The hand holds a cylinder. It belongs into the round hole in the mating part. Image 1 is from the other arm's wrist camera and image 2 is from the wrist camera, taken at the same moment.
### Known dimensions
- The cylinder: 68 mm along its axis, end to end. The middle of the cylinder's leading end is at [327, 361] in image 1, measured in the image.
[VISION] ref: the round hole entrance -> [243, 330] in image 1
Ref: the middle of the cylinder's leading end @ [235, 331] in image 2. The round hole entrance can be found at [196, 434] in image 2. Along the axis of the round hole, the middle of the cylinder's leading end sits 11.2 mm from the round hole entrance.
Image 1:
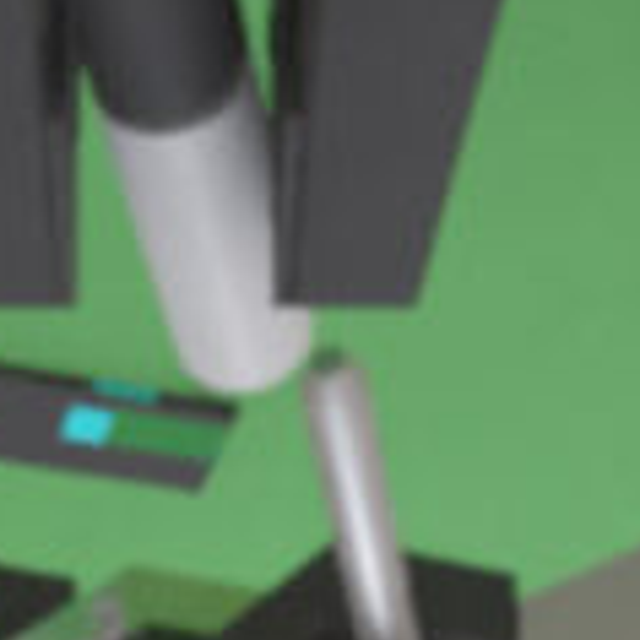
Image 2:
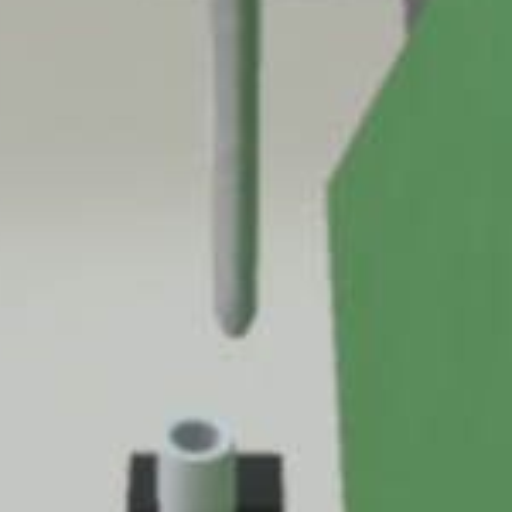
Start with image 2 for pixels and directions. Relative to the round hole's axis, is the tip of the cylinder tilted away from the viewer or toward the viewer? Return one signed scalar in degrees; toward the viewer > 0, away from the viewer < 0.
0
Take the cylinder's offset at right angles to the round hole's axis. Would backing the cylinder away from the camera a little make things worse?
Yes
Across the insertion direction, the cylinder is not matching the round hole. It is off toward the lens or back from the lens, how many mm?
Back from the lens, 3.9 mm.
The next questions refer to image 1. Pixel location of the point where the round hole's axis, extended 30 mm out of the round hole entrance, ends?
[305, 550]
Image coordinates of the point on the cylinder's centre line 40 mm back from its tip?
[384, 620]
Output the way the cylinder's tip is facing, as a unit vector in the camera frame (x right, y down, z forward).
[-0.18, -0.33, -0.93]
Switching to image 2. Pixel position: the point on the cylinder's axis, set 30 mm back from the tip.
[234, 78]
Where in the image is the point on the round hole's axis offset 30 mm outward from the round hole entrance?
[193, 201]
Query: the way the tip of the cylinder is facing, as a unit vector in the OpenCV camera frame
[0.00, 0.81, 0.59]
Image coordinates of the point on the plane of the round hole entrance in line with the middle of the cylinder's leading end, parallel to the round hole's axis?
[234, 410]
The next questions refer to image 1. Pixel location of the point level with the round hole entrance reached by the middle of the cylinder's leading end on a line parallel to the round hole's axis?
[306, 265]
